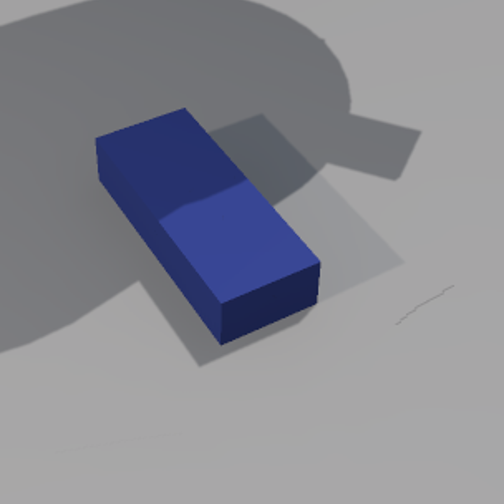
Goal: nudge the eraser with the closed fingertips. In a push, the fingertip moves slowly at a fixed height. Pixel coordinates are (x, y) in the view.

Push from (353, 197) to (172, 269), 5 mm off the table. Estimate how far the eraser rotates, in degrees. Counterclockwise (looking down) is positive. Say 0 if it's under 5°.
-51
